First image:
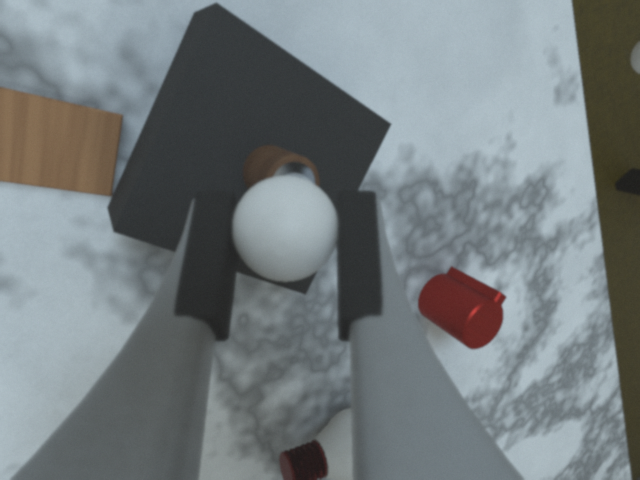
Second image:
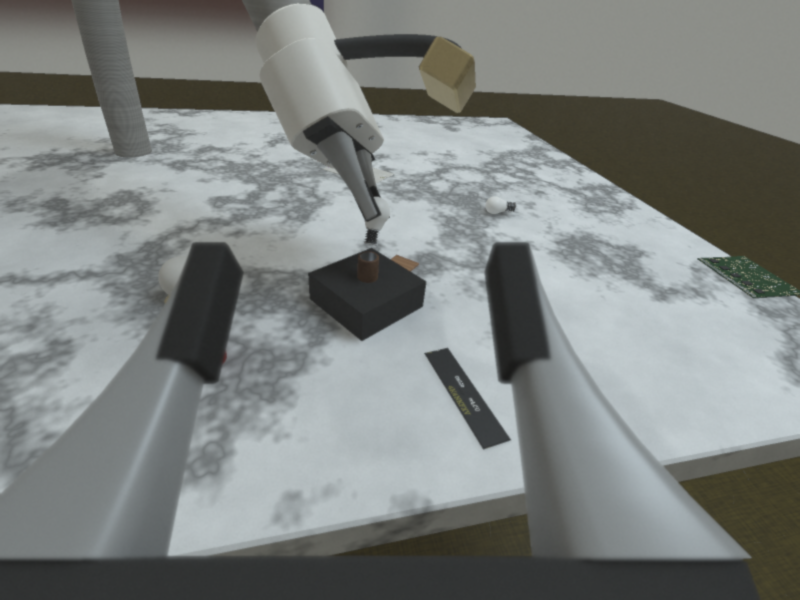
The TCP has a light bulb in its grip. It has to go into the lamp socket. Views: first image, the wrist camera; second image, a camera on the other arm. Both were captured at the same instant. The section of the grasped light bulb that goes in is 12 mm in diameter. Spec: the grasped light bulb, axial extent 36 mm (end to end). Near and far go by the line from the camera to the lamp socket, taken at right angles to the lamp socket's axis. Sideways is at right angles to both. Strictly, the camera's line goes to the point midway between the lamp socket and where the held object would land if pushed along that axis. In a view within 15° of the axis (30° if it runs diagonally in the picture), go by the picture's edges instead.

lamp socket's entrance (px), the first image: [293, 185]
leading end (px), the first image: [294, 195]
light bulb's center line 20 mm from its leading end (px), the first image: [288, 220]
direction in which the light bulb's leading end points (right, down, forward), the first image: [0.00, -0.37, 0.93]
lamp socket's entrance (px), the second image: [368, 256]
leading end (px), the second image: [370, 244]
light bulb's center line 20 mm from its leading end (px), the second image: [375, 218]
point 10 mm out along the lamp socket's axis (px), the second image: [369, 245]
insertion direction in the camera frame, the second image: [-0.08, 0.81, 0.58]
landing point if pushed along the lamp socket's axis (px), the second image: [369, 254]
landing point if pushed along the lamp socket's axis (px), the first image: [281, 187]
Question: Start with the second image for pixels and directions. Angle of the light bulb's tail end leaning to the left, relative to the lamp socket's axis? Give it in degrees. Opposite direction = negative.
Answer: -8
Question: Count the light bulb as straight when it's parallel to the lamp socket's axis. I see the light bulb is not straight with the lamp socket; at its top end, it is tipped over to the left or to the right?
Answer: It is tipped to the right.
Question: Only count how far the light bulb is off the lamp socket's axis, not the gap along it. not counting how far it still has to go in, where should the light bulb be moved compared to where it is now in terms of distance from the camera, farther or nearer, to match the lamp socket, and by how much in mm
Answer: nearer, 3.6 mm
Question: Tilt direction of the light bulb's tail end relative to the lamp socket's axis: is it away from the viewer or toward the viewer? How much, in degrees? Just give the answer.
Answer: away, 27°
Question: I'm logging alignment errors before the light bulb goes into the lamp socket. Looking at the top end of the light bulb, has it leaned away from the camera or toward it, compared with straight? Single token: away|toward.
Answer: away
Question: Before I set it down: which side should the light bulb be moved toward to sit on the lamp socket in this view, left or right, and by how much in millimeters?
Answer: Left, 1.0 millimeters
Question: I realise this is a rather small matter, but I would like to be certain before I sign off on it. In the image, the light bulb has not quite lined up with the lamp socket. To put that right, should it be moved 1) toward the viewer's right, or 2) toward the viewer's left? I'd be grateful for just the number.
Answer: 2
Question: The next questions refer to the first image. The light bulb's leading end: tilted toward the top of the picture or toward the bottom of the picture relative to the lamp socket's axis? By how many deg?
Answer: up, 15°
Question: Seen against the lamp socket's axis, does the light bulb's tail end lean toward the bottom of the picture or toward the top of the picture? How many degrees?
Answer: down, 15°
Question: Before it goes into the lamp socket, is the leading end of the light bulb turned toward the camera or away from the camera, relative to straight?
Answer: away
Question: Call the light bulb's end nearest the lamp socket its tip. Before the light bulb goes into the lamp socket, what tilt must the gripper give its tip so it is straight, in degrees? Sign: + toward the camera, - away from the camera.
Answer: +24°
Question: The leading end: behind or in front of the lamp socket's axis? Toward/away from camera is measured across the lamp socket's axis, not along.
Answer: in front
